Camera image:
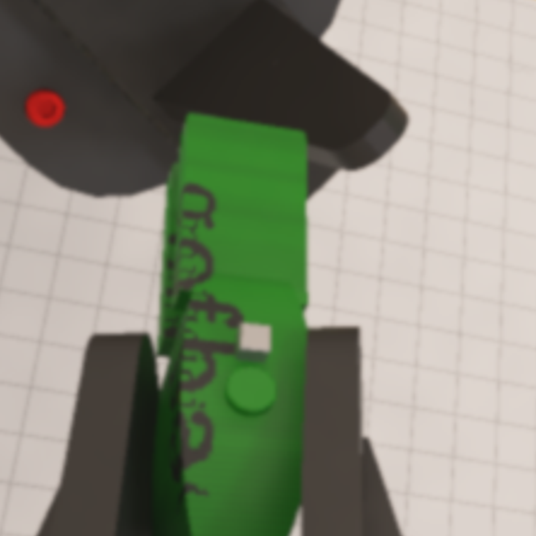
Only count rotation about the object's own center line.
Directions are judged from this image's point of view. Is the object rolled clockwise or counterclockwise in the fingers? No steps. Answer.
Clockwise

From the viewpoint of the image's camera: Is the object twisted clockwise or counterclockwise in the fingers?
Clockwise

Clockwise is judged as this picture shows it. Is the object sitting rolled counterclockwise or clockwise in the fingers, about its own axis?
Clockwise

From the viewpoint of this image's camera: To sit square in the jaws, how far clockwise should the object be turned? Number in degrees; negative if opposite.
-18
